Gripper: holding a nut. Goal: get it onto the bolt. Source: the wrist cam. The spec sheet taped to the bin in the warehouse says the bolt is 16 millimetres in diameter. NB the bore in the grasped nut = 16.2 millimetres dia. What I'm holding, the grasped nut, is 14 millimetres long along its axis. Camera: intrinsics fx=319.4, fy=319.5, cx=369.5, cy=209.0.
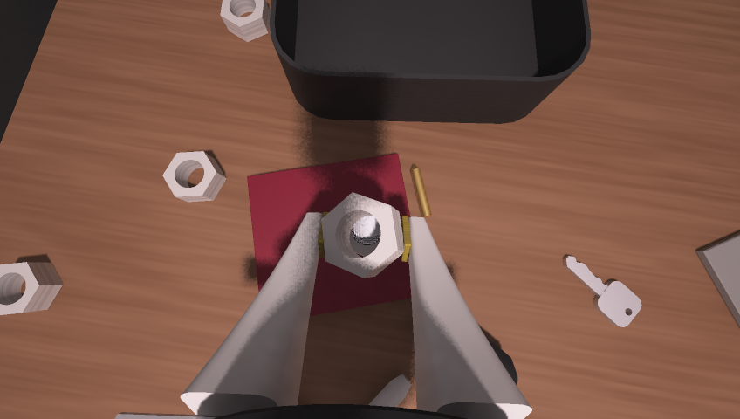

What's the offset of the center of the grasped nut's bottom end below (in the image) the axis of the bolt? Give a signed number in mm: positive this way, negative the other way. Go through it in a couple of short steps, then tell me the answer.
Lower end at (369, 237), bolt at (368, 217)
Gap along the axis ≈ 4.3 mm
Pushed straight on, it lands at (369, 238)
Its miss has a component of 20.7 px toward the bottom of the picture
Scale that way ≈ 2.52 px/mm
Offset = 20.7 / 2.52 = 8.2 mm
So: +8.2
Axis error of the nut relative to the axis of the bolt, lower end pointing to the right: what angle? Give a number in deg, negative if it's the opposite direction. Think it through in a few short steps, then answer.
Lower end at (369, 237)
10 mm back along its center line: (361, 234)
If it were straight, that would be at (370, 234)
The difference has a component of 8.9 px to the left
At about 2.87 px/mm, that's 8.9 / 2.87 = 3.1 mm
Its tail end leans asin(3.1 / 10) = 18° that way, so its lower end points to the right
So: +18
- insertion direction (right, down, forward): [-0.02, 0.18, 0.98]
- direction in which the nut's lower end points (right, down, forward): [0.29, 0.16, 0.94]
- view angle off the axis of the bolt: 9 deg
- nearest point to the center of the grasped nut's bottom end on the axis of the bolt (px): (368, 215)
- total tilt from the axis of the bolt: 18 deg
